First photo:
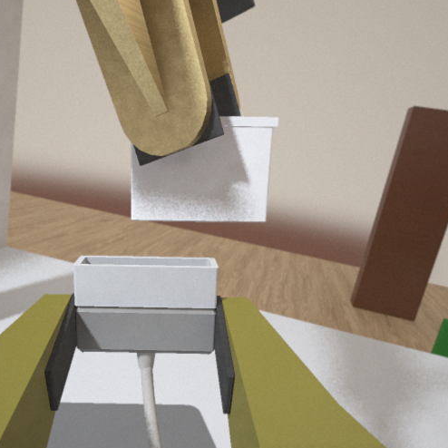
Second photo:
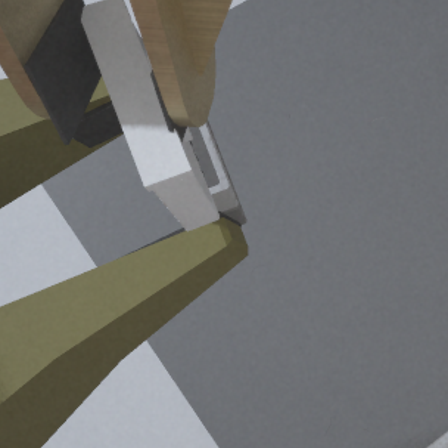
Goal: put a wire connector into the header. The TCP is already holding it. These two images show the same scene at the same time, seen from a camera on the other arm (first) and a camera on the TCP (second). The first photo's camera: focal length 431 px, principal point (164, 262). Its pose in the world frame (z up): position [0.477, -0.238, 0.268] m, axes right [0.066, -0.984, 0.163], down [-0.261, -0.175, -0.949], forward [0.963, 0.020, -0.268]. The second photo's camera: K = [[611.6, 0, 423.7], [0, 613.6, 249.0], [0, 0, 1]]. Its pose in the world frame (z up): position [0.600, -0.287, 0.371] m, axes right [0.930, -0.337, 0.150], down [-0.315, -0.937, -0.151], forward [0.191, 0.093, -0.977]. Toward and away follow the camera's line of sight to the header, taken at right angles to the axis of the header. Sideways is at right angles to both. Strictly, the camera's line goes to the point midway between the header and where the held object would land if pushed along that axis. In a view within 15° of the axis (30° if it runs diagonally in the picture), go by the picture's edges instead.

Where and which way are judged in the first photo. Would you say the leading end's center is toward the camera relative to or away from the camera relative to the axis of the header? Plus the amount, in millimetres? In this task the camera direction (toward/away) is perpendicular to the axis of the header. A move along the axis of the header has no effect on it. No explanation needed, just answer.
Toward, 1.6 mm
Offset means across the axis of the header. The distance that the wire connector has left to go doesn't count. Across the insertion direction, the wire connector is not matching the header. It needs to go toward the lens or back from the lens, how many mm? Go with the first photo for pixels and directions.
Back from the lens, 1.6 mm.
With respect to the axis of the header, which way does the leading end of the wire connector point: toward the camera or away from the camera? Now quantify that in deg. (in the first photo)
0°
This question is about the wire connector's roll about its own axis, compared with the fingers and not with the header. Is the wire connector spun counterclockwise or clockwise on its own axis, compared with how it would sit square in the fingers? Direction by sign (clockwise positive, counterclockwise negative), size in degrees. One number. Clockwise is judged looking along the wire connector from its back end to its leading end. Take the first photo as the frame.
-26
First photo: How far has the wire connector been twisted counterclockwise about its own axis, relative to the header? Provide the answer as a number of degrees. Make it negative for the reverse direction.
1
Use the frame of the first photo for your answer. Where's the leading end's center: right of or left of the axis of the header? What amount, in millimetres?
Right, 12.7 mm
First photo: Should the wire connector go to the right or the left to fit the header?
It should go to the left.
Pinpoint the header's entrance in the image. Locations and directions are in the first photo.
(146, 261)
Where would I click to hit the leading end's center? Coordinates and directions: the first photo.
(197, 219)
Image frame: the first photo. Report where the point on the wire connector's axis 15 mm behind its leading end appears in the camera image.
(200, 156)
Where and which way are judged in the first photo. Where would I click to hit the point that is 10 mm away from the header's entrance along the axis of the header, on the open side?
(146, 223)
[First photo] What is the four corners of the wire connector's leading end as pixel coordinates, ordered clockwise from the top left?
(132, 216), (260, 218), (266, 222), (131, 220)
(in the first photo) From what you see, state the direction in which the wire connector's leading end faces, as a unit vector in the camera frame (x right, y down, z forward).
[-0.02, 0.97, 0.26]
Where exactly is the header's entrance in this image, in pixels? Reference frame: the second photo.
(179, 124)
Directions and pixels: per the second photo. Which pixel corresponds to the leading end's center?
(175, 153)
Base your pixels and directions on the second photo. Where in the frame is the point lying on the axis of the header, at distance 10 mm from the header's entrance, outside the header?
(166, 100)
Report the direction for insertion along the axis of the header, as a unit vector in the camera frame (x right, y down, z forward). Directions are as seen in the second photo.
[-0.10, 0.29, 0.95]
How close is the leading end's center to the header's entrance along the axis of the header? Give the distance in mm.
11.4 mm
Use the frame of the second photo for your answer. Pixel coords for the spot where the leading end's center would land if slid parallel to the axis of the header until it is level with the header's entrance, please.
(190, 177)
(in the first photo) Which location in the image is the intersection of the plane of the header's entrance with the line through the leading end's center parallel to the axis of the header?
(196, 264)
